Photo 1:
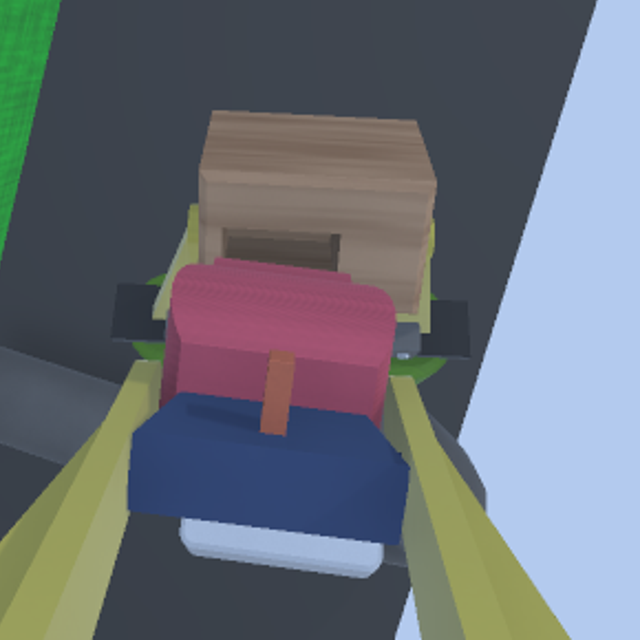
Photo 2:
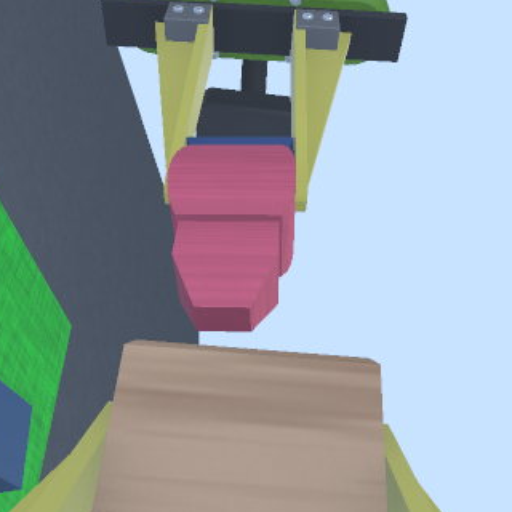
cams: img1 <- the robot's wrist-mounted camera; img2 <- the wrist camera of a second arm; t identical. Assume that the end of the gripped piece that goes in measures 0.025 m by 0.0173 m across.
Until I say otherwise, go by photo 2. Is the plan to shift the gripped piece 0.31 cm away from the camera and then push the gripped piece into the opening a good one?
No. That move goes the wrong way. Swing the gripped piece's rear end 15° toward the camera, pivoting on its tip. Turn it 4° counterclockwise, as seen from its rear end. Shift the gripped piece 0.31 cm toward the camera. Then push it straight in.

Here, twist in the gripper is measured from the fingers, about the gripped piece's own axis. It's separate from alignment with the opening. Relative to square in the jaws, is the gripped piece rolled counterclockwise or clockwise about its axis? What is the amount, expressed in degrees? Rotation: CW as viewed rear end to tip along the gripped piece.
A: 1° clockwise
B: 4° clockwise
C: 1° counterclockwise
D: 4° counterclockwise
B
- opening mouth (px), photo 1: (279, 265)
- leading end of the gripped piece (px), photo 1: (278, 285)
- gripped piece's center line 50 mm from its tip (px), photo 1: (270, 415)
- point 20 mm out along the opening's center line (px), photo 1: (277, 325)
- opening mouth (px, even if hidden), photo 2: (218, 364)
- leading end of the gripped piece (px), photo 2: (222, 319)
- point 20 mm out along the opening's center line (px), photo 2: (227, 280)
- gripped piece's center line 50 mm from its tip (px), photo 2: (236, 184)
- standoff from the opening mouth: 1.16 cm
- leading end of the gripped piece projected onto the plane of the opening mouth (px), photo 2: (217, 368)
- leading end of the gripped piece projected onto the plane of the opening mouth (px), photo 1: (279, 253)
